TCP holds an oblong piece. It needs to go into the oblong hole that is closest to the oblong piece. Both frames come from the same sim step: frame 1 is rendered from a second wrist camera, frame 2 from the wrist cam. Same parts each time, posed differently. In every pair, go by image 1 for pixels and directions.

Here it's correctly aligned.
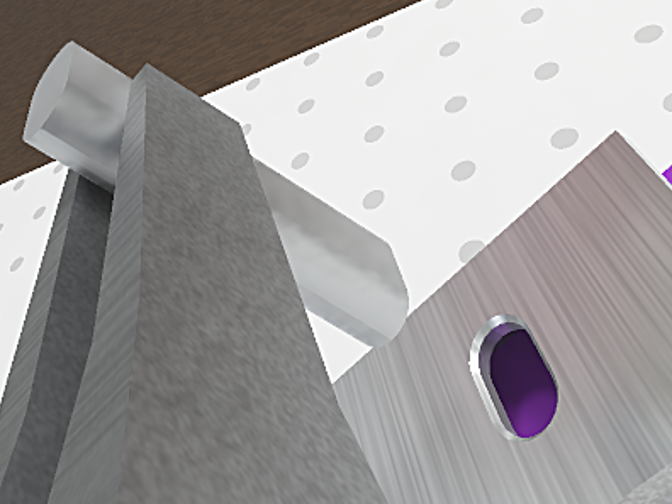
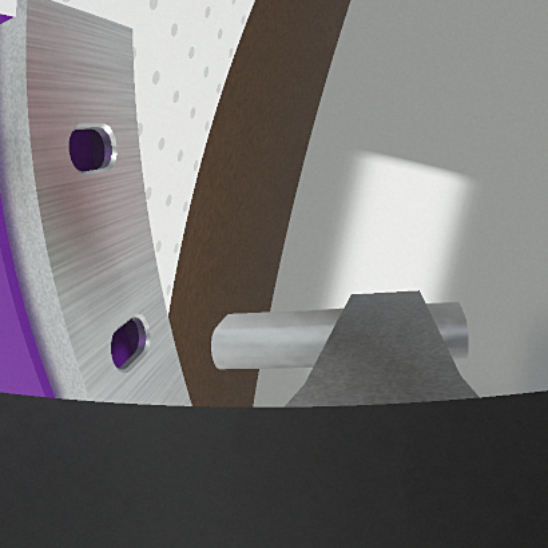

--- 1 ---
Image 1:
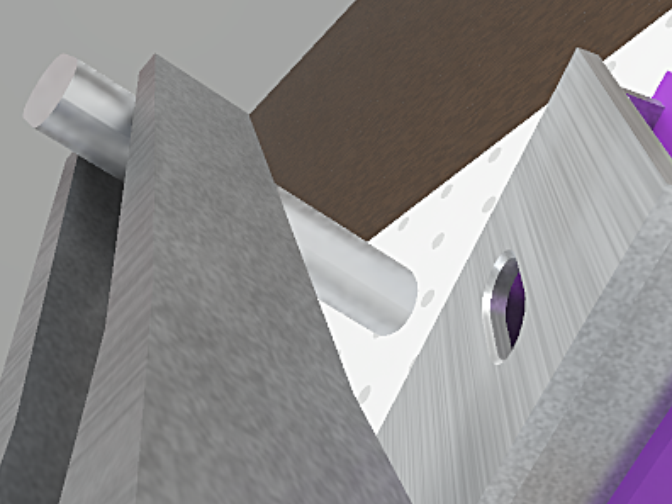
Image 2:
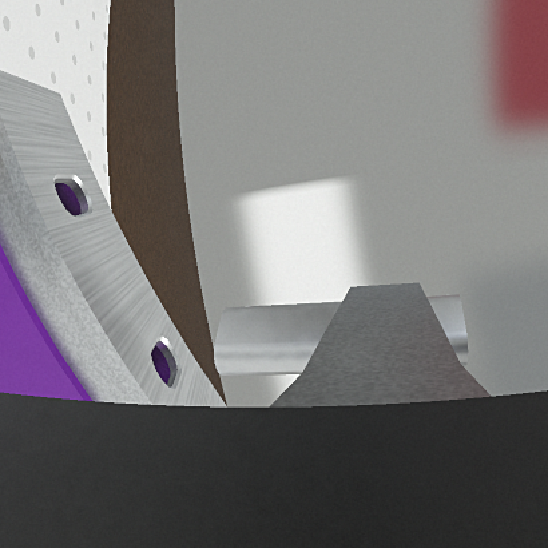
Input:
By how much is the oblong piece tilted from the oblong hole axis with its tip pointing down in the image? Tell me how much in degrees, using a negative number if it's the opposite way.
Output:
+7.6

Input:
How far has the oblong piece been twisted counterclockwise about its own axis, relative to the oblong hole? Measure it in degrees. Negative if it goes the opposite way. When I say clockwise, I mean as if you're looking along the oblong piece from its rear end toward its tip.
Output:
+29.4
